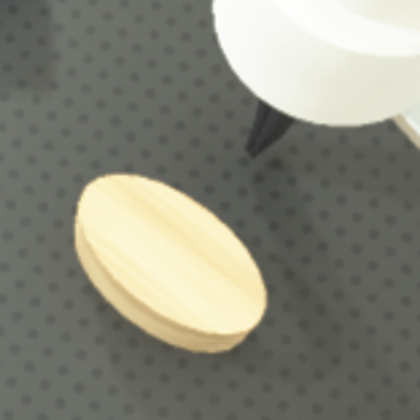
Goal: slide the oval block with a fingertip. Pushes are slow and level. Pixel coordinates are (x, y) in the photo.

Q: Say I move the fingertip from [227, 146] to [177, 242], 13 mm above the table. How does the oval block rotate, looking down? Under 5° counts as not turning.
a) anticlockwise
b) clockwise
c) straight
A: c
